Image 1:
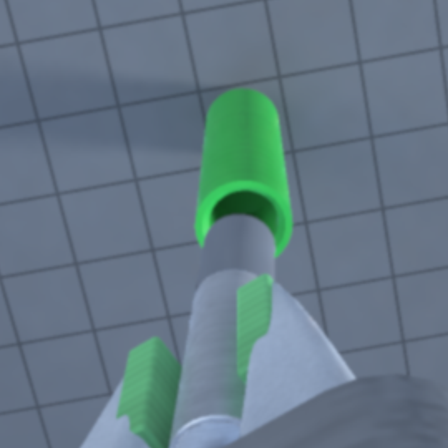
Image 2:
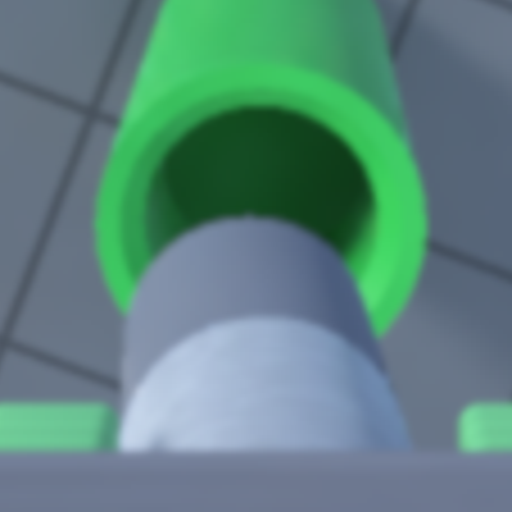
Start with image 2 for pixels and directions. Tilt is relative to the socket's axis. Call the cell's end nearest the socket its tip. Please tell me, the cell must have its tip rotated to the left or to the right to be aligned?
To the right.
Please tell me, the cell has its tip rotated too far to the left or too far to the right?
Too far to the left.
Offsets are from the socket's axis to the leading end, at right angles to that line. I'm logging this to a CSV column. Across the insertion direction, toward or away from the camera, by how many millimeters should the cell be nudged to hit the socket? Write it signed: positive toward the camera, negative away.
3
